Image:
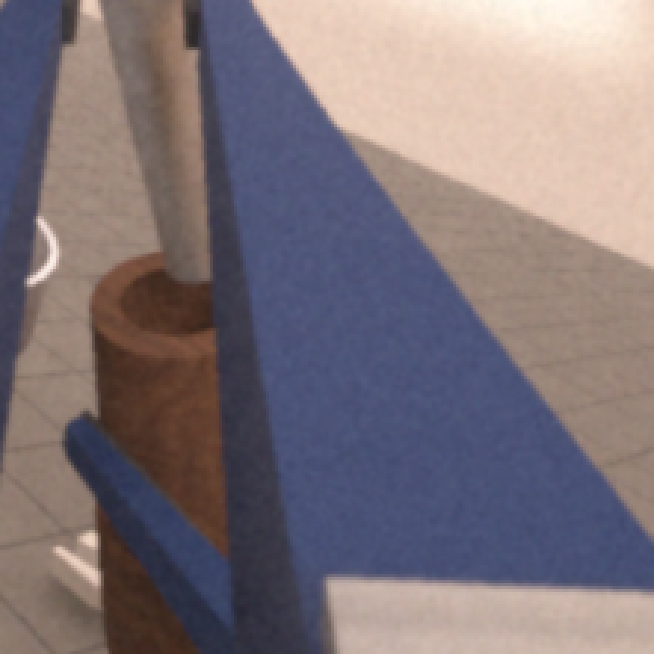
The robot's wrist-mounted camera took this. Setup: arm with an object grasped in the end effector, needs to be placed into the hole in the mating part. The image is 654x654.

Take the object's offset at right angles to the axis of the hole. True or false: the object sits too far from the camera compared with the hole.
False
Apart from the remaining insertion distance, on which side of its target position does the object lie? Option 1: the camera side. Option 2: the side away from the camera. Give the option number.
1
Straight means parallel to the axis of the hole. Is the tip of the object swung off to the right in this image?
Yes.
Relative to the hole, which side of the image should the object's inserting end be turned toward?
Left
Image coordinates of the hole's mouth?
(177, 300)
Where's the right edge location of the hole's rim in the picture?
(234, 298)
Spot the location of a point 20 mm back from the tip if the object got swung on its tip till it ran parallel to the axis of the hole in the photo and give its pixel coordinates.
(193, 122)
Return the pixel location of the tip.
(199, 263)
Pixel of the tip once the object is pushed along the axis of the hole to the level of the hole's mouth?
(201, 312)
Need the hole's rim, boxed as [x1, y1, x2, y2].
[120, 266, 234, 336]
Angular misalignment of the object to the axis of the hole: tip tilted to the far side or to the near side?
near side
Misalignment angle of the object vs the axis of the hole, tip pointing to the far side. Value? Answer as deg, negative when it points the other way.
-2.6
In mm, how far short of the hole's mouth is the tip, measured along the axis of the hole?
7.4 mm
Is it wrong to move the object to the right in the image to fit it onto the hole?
Yes
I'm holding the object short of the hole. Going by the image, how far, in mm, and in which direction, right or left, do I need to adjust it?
3.1 mm, left
